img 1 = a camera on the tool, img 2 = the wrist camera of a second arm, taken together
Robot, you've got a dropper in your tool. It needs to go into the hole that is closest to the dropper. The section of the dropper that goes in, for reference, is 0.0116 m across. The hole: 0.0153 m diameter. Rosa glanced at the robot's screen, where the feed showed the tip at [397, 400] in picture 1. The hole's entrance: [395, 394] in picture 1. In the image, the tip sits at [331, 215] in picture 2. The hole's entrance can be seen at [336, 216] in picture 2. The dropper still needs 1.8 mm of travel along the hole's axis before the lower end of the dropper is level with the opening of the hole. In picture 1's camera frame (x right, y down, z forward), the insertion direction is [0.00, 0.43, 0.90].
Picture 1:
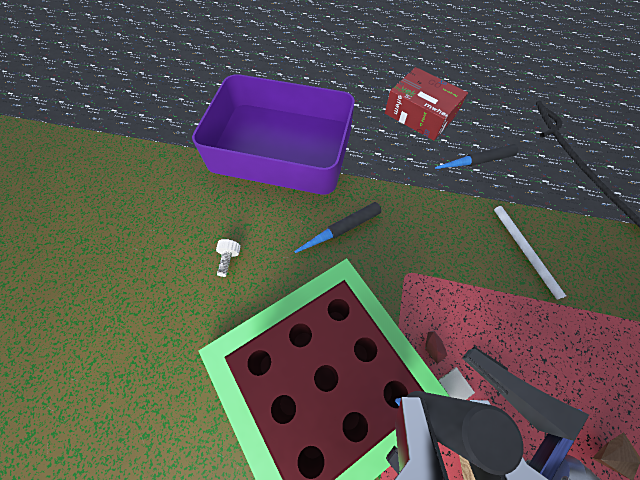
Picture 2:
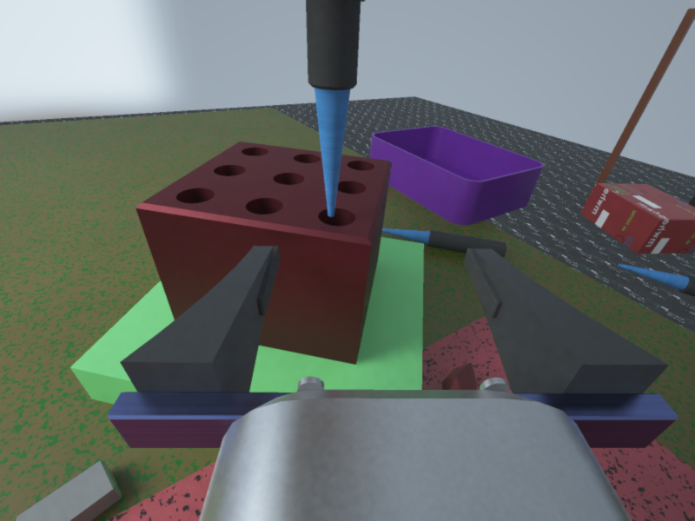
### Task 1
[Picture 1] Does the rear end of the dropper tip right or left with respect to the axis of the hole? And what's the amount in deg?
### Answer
left, 1 degree
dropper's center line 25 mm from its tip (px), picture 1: [407, 404]
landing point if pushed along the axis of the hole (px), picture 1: [396, 400]
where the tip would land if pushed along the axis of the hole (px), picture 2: [330, 219]
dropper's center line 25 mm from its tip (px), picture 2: [331, 152]
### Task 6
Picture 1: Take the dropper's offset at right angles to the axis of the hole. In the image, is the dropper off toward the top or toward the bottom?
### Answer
Bottom
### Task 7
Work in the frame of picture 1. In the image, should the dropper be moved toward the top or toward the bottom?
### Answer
Top
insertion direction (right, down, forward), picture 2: [-0.07, 0.80, 0.59]
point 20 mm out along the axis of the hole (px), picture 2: [339, 169]
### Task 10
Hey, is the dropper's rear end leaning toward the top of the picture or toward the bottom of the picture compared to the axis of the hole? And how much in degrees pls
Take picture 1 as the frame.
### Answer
down, 1 degree
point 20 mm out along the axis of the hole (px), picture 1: [404, 396]
